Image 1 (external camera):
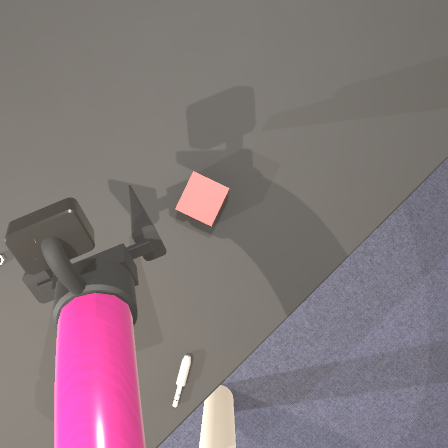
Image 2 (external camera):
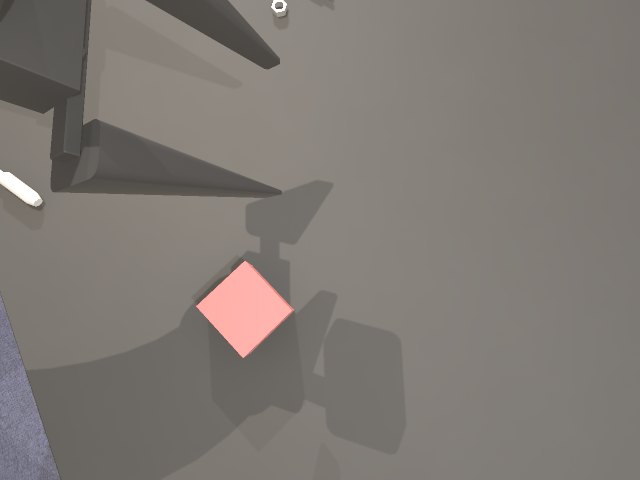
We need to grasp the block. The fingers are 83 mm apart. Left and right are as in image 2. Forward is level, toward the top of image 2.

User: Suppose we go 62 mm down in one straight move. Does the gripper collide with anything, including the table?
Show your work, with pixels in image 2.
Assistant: Path of the gripper's tip: (274, 128) to (283, 162)
Height above the table: 111 mm to 49 mm
Nothing is in the way.
Answer: No.
